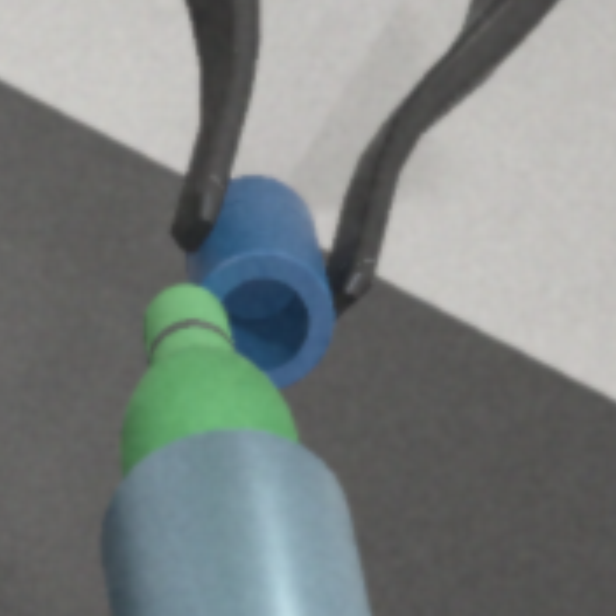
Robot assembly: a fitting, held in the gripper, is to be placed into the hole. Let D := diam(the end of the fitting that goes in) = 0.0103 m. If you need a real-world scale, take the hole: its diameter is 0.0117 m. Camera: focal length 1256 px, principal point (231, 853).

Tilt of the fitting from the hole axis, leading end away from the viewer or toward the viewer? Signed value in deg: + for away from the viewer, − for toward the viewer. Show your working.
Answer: Leading end at (184, 325)
50 mm back along its center line: (230, 568)
If it were straight, that would be at (195, 569)
The difference has a component of 2.6 px away from the viewer
At about 8.77 px/mm, that's 2.6 / 8.77 = 0.3 mm
Its rear end leans asin(0.3 / 50) = 0° that way
Answer: 0
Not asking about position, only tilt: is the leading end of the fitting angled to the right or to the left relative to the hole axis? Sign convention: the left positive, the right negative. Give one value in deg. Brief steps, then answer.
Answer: Leading end at (184, 325)
50 mm back along its center line: (230, 568)
If it were straight, that would be at (195, 569)
The difference has a component of 34.9 px to the right
At about 10.49 px/mm, that's 34.9 / 10.49 = 3.3 mm
Its rear end leans asin(3.3 / 50) = 4° that way, so its leading end points to the left
Answer: 4
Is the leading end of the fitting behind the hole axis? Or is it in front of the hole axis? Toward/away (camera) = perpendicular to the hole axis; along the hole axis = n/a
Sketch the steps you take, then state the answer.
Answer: Leading end at (184, 325), hole at (261, 325)
Gap along the axis ≈ 0.5 mm
Pushed straight in, it lands at (184, 323)
Its miss has a component of 9.8 px toward the viewer
Scale that way ≈ 8.01 px/mm
Offset = 9.8 / 8.01 = 1.2 mm
Answer: In front
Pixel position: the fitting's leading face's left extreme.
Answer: (145, 330)
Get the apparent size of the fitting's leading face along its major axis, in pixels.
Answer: 80
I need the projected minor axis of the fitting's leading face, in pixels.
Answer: 77
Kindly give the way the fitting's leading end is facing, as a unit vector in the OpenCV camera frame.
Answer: [-0.11, -0.74, 0.66]
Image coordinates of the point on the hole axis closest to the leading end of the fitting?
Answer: (262, 327)
